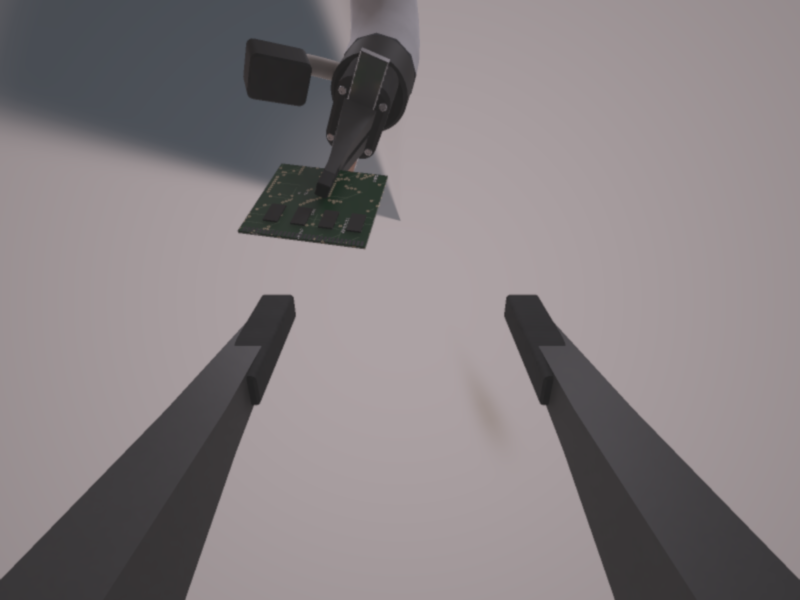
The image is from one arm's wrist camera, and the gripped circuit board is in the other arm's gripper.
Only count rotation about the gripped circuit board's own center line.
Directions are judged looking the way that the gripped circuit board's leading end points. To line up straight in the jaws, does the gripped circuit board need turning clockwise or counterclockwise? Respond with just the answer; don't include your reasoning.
counterclockwise
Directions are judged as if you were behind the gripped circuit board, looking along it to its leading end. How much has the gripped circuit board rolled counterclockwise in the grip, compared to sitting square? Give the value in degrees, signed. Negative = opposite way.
-17
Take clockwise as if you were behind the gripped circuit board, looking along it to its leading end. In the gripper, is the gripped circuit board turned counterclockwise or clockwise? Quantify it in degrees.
clockwise, 17°
